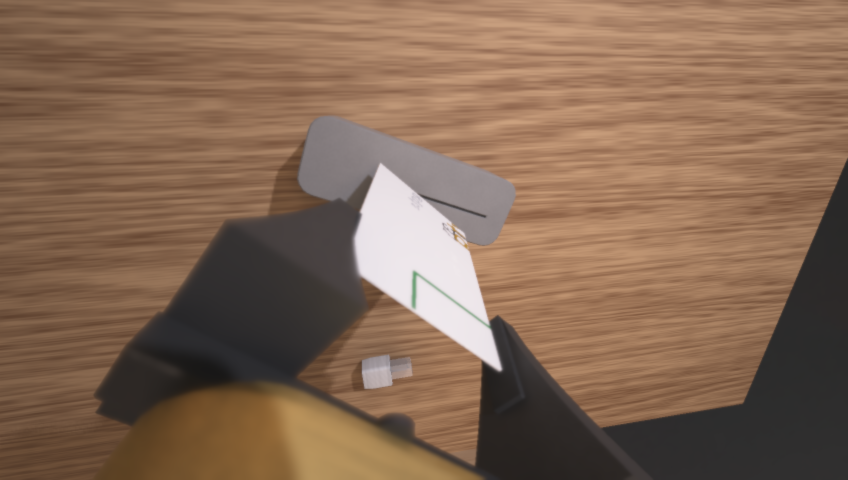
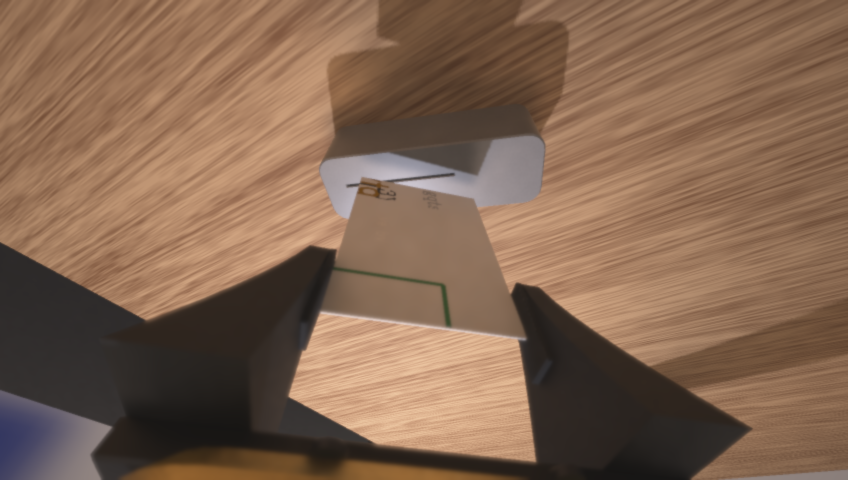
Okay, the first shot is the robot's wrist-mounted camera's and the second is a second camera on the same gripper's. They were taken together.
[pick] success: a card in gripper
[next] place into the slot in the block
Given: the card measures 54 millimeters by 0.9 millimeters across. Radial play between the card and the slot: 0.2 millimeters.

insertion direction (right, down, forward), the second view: [0.03, -0.67, 0.74]
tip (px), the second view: (419, 188)

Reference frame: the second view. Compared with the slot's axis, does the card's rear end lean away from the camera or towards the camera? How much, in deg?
towards, 10°

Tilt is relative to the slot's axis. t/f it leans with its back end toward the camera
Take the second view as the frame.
true
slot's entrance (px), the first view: (439, 202)
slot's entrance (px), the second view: (399, 180)

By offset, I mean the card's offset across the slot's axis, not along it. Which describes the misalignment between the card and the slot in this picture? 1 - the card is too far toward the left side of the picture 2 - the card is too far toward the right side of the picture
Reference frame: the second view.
2

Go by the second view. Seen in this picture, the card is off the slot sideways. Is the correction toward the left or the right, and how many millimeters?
Toward the left, 9.8 mm
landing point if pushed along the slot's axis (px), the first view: (421, 196)
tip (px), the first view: (423, 200)

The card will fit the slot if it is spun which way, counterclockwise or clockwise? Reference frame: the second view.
counterclockwise

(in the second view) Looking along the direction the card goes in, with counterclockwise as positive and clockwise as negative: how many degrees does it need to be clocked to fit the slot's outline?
21°

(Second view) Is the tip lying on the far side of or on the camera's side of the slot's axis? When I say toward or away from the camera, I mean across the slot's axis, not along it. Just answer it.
camera's side

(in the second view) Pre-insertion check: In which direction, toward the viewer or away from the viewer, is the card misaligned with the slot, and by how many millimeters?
Toward the viewer, 2.7 mm
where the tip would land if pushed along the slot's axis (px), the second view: (419, 178)
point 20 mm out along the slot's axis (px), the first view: (448, 213)
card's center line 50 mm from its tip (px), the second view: (423, 247)
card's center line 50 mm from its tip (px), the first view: (425, 251)

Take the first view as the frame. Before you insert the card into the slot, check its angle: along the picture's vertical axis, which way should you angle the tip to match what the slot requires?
Down

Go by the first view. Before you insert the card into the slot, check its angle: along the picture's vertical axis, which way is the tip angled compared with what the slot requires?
Up
